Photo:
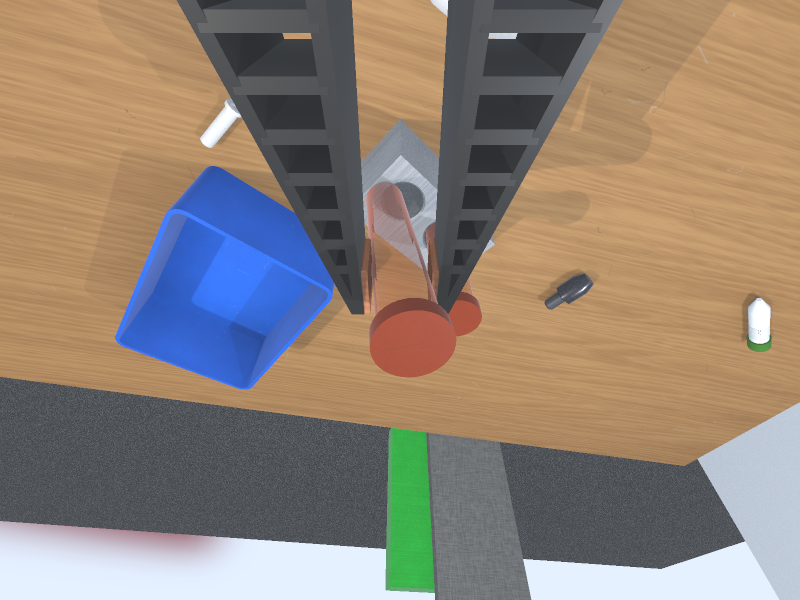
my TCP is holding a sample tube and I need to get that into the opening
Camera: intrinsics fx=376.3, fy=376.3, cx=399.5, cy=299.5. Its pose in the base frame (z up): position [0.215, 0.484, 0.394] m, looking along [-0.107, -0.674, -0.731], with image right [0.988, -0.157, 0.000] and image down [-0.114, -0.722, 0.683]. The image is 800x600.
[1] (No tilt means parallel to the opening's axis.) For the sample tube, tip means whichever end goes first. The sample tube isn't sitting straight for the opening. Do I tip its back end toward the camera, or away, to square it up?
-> Away

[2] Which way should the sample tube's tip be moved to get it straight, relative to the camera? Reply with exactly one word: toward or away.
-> toward

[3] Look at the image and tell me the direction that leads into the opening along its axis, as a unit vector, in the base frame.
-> [0.00, 0.00, -1.00]

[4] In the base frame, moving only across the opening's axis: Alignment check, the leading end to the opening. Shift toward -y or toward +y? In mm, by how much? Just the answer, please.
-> 4 mm -y

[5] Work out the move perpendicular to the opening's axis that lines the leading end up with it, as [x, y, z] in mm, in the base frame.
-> [8.4, -3.7, 0.0]

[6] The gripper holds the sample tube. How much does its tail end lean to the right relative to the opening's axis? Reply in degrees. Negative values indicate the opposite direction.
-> 5

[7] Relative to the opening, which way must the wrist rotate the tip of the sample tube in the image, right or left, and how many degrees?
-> Right, 5 degrees

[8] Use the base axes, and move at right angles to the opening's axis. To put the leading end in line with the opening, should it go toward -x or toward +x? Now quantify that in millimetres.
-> 8 mm +x

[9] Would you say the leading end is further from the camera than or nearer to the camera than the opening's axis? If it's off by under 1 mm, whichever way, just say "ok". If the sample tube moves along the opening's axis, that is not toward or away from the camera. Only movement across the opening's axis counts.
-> Nearer

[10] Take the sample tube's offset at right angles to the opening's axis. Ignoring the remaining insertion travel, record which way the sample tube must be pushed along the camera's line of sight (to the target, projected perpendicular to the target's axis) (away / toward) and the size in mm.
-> Away, 2 mm
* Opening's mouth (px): [403, 202]
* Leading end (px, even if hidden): [384, 199]
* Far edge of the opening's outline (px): [402, 220]
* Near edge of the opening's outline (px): [403, 183]
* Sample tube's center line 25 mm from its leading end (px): [388, 219]
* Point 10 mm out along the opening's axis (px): [403, 213]
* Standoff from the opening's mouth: 2 mm
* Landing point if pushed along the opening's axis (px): [384, 198]
